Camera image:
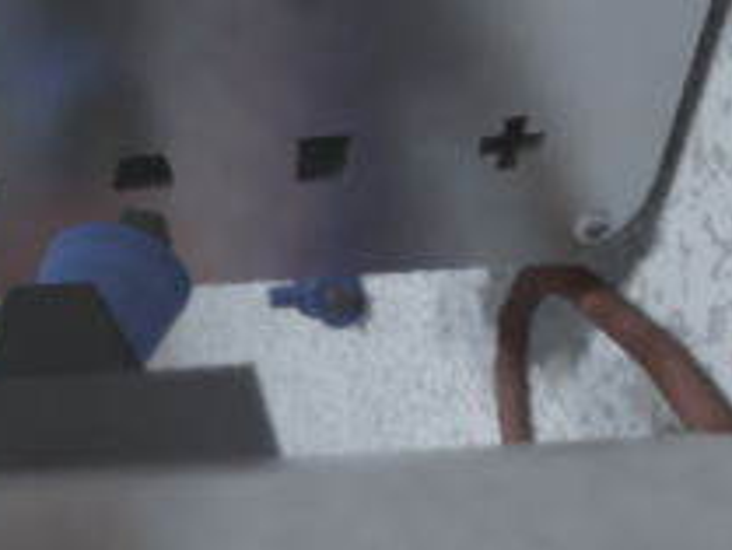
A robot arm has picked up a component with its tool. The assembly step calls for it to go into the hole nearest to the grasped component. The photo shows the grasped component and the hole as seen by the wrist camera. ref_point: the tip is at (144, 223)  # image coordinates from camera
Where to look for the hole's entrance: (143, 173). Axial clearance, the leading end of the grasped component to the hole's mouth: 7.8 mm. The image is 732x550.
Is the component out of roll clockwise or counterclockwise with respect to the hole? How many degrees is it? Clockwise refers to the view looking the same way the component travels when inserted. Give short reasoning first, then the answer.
Across its tip, its midline runs from (118, 219) to (171, 228)
Matched to the hole, that would run from (118, 220) to (171, 227)
So it's rolled about 2° clockwise
Answer: clockwise, 2°

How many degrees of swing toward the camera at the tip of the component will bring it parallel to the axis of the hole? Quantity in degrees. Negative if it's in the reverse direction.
-1

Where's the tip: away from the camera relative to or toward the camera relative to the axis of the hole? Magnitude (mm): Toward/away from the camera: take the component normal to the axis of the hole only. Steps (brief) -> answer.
Tip at (144, 223), hole at (143, 173)
Gap along the axis ≈ 7.8 mm
Pushed straight in, it lands at (140, 187)
Its miss has a component of 13.4 px away from the camera
Scale that way ≈ 6.99 px/mm
Offset = 13.4 / 6.99 = 1.9 mm
Answer: away, 1.9 mm

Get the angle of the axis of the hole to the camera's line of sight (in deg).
32°
